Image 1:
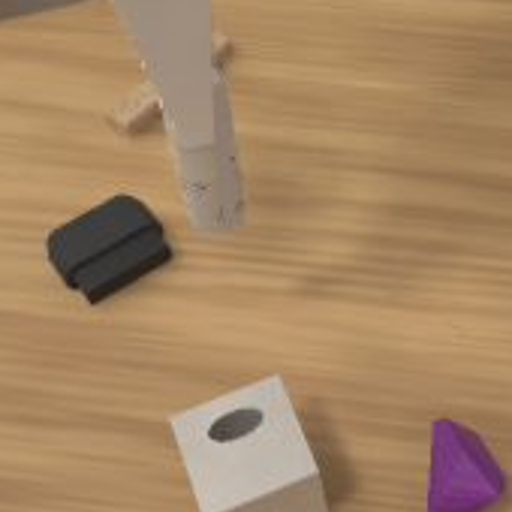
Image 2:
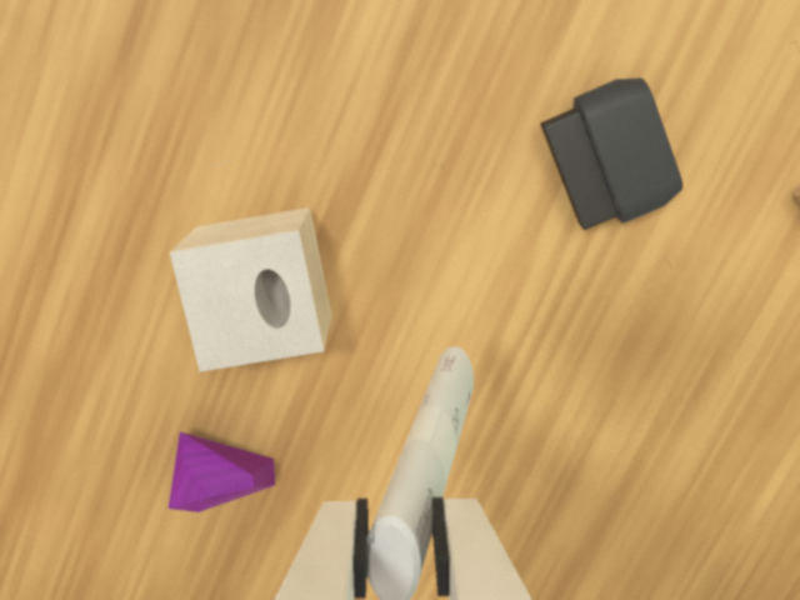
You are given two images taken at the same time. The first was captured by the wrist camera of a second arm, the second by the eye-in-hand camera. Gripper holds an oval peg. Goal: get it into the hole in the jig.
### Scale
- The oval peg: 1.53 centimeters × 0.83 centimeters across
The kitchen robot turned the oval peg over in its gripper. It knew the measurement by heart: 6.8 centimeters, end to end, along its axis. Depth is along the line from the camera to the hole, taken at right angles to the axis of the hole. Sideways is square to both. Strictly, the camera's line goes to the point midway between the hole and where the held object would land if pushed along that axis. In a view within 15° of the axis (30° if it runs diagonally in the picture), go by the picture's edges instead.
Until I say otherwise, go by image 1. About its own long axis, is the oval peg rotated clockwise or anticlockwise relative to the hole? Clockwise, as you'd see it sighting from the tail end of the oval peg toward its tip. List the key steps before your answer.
Across its tip, its midline runs from (195, 224) to (244, 214)
Matched to the hole, that would run from (196, 227) to (243, 211)
So it's rolled about 9° clockwise
So: clockwise

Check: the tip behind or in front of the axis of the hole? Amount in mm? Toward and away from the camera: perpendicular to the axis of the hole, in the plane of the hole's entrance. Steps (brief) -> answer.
Image 1: tip at (220, 219), hole at (235, 424)
Image 2: tip at (455, 378), hole at (272, 299)
Let g be the gap along the axis, d the offset away from image 1's camera, and s the offset to the right in image 1
s ≈ 11.3 mm
In image 1 it looks 53.6 mm out along the axis: 0.48 g + 0.88 d - 0.03 s = 53.6
In image 2 it looks -0.6 mm out along the axis: 0.31 g - 0.49 d + 0.81 s = -0.6
Solving: g = 35.1 mm, d = 42.1 mm
So: behind, 42.1 mm

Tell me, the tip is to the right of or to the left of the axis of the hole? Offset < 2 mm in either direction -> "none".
right

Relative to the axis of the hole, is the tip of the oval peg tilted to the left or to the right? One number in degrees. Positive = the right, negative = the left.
-1

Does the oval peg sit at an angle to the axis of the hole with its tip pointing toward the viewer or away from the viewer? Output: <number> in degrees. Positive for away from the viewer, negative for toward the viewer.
11

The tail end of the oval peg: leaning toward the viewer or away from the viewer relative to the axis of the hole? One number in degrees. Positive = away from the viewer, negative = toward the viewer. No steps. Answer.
-11
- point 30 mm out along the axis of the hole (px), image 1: (217, 369)
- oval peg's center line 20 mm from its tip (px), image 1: (212, 184)
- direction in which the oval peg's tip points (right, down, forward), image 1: [-0.09, 0.48, 0.87]
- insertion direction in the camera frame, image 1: [0.00, 0.63, 0.77]
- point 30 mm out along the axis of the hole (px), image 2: (254, 338)
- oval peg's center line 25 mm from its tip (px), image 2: (437, 430)
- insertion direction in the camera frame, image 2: [-0.01, -0.29, 0.96]
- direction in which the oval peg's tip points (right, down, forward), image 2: [0.18, -0.32, 0.93]
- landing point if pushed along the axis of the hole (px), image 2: (446, 326)
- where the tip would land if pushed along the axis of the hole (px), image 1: (239, 290)
